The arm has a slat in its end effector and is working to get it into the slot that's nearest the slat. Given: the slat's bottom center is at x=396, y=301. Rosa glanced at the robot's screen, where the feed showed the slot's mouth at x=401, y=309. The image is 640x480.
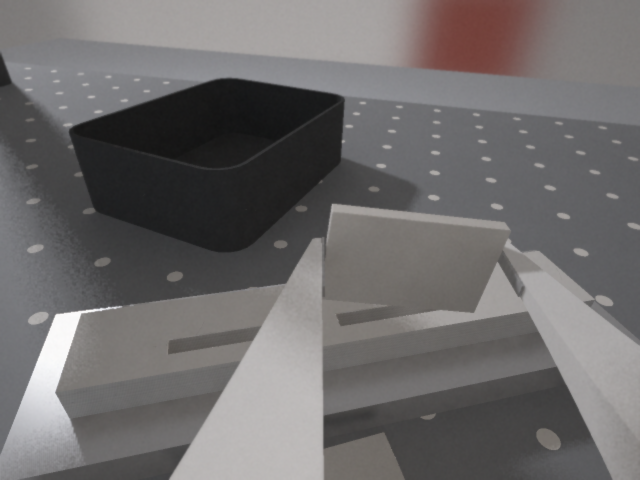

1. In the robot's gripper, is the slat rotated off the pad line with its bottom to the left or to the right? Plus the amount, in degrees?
7° left
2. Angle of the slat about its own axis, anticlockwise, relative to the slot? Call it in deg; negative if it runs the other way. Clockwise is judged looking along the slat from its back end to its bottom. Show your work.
Across its bottom, its midline runs from x=318, y=294 to x=471, y=308
Matched to the slot, that would run from x=320, y=307 to x=463, y=295
So it's rolled about 14° clockwise
=> -14
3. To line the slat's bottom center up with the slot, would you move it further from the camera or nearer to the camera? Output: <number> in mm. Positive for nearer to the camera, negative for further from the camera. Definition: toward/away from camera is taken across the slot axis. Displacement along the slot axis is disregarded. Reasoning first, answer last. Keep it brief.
Bottom at x=396, y=301, slot at x=401, y=309
Gap along the axis ≈ 24.9 mm
Pushed straight in, it lands at x=387, y=347
Its miss has a component of 40.1 px nearer to the camera
Scale that way ≈ 1.72 px/mm
Offset = 40.1 / 1.72 = 23.3 mm
=> -23.3
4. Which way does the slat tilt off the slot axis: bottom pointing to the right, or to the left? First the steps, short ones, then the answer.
Bottom at x=396, y=301
30 mm back along its center line: x=416, y=232
If it were straight, that would be at x=409, y=232
The difference has a component of 7.7 px to the right
At about 3.18 px/mm, that's 7.7 / 3.18 = 2.4 mm
Its back end leans asin(2.4 / 30) = 5° that way, so its bottom points to the left
=> left
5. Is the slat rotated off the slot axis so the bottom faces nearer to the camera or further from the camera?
nearer
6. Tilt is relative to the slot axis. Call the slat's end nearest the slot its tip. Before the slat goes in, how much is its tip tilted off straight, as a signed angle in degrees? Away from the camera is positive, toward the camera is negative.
-2°
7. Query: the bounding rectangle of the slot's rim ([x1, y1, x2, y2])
[336, 294, 465, 325]
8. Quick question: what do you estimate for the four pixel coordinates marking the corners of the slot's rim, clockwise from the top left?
x=336, y=313, x=457, y=294, x=465, y=305, x=340, y=325
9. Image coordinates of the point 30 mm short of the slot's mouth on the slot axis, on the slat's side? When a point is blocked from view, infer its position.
x=412, y=255
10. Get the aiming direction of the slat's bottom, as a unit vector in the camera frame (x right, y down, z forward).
[-0.12, 0.83, 0.55]
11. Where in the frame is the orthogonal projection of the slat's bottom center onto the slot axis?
x=410, y=265
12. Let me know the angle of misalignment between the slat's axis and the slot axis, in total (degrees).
5
